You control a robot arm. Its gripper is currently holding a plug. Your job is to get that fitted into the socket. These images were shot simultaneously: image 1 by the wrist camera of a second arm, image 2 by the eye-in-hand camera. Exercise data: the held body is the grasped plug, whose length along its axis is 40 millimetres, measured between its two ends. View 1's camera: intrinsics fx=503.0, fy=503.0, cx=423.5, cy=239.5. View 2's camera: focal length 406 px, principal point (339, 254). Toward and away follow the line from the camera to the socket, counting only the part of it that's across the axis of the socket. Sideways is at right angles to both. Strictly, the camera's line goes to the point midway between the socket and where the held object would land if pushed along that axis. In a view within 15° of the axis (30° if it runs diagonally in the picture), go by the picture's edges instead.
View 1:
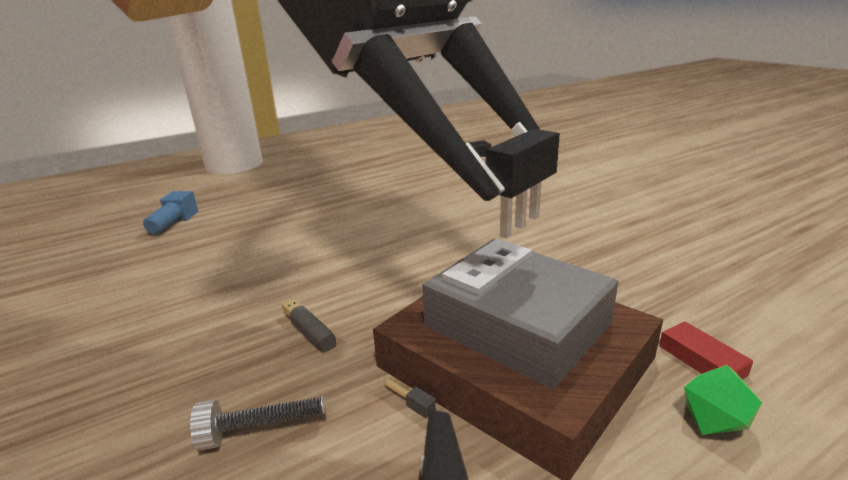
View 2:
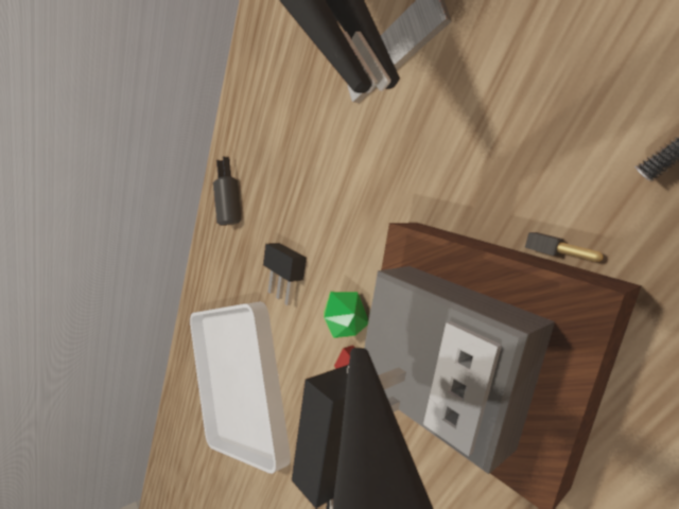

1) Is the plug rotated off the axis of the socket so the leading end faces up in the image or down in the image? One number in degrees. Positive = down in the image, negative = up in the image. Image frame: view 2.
0
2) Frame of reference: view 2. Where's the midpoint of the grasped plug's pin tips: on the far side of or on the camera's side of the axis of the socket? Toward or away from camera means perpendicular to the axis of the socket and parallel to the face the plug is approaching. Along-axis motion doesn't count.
far side
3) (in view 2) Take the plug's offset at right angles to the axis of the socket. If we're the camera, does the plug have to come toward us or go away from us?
toward us
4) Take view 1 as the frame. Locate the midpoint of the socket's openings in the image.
(488, 261)
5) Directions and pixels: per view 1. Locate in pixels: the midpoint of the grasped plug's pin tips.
(520, 226)
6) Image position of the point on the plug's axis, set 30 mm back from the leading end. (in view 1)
(523, 162)
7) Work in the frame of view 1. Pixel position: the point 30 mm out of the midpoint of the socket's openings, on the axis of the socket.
(489, 203)
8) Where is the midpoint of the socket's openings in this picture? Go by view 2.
(457, 388)
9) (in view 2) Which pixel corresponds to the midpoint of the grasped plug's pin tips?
(395, 403)
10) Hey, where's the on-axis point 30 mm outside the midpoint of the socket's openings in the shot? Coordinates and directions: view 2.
(406, 415)
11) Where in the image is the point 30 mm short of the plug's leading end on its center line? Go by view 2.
(334, 432)
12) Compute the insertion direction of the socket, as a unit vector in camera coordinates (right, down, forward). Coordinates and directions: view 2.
[0.74, -0.07, 0.67]
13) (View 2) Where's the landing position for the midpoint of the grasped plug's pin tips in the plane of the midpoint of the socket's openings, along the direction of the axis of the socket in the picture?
(427, 387)
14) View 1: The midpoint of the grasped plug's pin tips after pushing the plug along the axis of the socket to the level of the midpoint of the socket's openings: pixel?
(518, 263)
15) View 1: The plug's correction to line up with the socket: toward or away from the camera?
Away
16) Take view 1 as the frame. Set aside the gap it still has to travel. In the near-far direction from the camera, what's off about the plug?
It's too near the camera.
